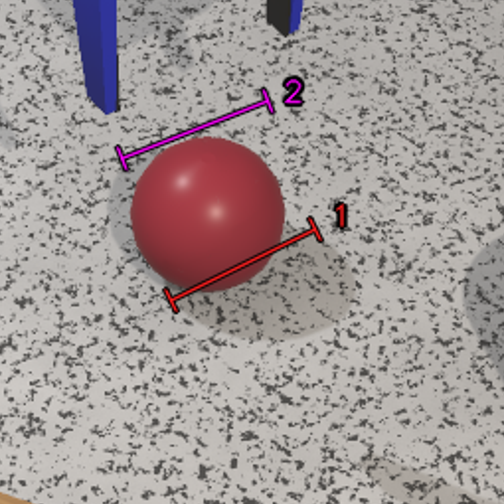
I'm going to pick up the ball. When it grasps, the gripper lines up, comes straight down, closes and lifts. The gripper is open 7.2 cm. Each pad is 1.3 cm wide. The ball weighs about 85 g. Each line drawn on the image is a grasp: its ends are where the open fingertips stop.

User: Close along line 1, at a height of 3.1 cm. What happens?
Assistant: It slips out as the fingers close.
